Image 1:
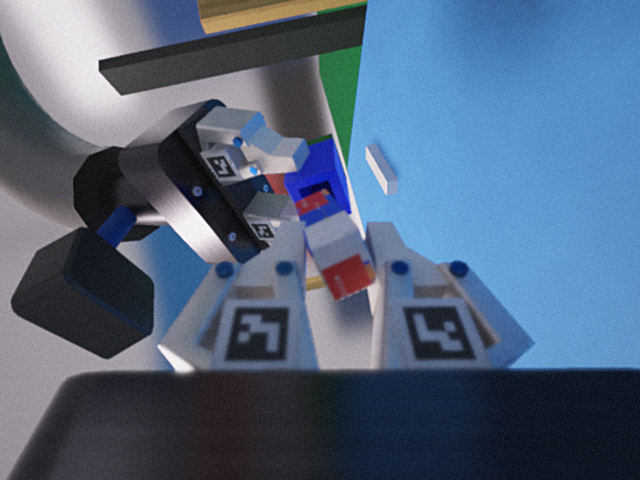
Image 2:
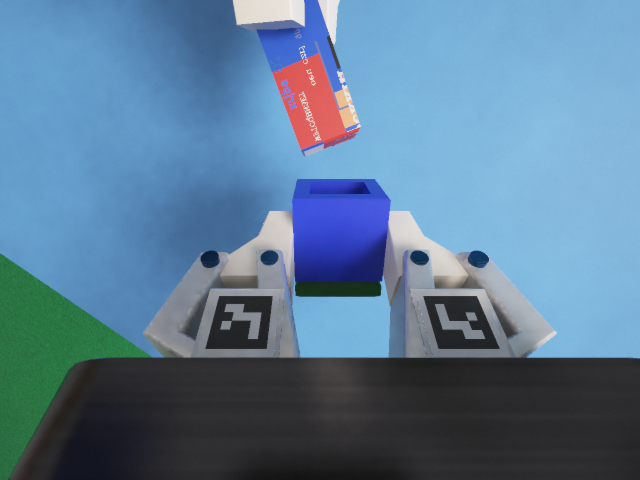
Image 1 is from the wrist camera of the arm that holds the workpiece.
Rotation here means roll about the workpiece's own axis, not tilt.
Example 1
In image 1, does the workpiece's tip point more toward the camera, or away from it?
Away
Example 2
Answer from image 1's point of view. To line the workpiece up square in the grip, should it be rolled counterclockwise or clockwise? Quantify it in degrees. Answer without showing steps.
23° clockwise
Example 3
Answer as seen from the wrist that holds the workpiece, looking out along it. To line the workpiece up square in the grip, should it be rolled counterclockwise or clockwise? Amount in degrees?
23° clockwise
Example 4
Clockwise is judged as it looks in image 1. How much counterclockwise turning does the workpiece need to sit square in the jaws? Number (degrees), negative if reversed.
-23
